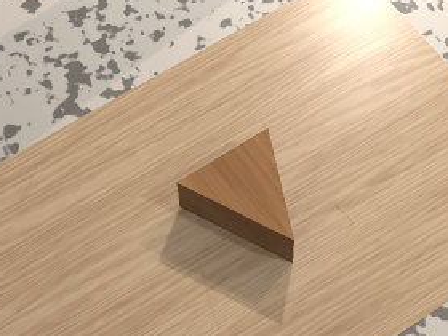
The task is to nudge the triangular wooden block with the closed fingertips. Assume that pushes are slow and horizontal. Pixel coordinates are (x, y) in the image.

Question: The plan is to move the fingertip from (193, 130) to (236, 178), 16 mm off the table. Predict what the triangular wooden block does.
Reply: It slides along with almost no turn.
